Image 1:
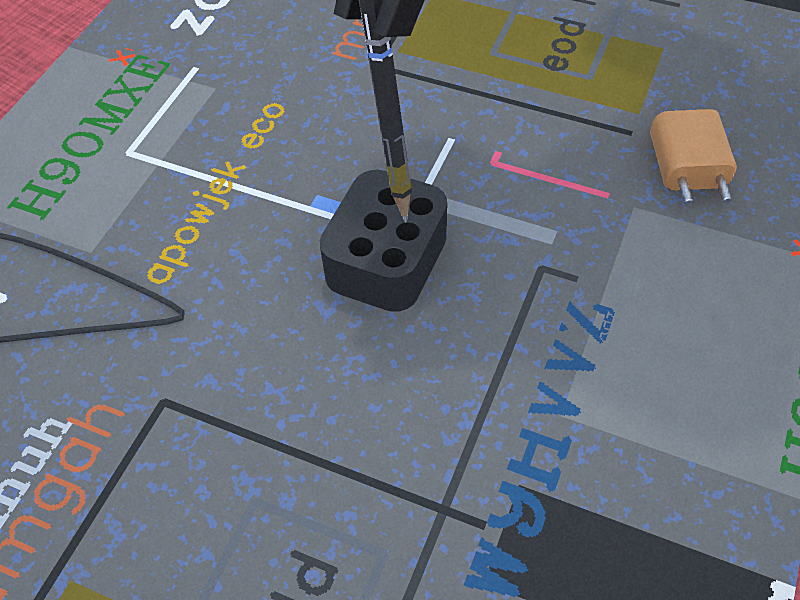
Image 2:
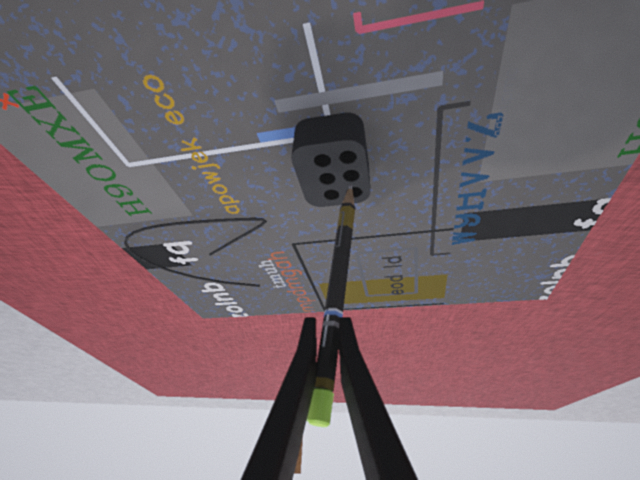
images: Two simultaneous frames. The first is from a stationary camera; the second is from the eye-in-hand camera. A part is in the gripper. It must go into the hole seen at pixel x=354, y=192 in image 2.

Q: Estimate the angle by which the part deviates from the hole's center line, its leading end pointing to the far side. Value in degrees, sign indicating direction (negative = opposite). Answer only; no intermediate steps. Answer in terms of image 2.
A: 1
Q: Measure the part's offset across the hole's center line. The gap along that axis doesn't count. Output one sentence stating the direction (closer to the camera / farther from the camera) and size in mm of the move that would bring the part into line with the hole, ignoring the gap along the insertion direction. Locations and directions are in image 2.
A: Move it 15.5 mm farther from the camera.
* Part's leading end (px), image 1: (405, 221)
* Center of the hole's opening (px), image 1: (393, 257)
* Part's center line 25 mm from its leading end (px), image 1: (399, 182)
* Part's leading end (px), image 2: (350, 184)
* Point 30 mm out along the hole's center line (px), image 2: (355, 226)
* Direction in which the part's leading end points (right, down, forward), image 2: [0.15, -0.80, 0.58]
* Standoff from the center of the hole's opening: 7.2 mm
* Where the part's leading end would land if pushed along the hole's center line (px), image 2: (350, 177)
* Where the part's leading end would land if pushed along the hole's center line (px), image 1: (406, 231)
